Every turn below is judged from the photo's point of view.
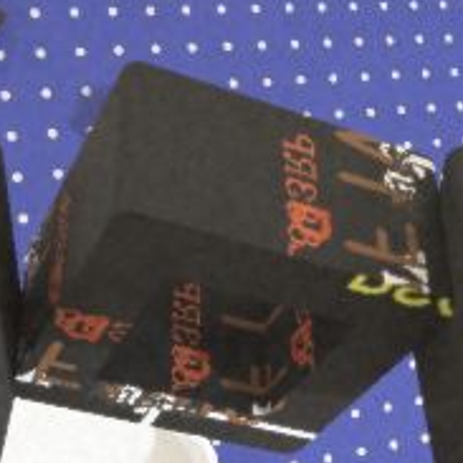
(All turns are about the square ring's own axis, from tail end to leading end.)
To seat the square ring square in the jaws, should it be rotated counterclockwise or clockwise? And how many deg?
counterclockwise, 24°
